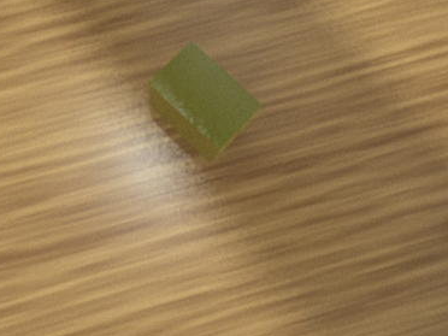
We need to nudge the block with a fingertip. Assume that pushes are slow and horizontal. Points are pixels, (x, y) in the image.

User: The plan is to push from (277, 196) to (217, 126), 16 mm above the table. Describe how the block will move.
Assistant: It slides along with almost no turn.
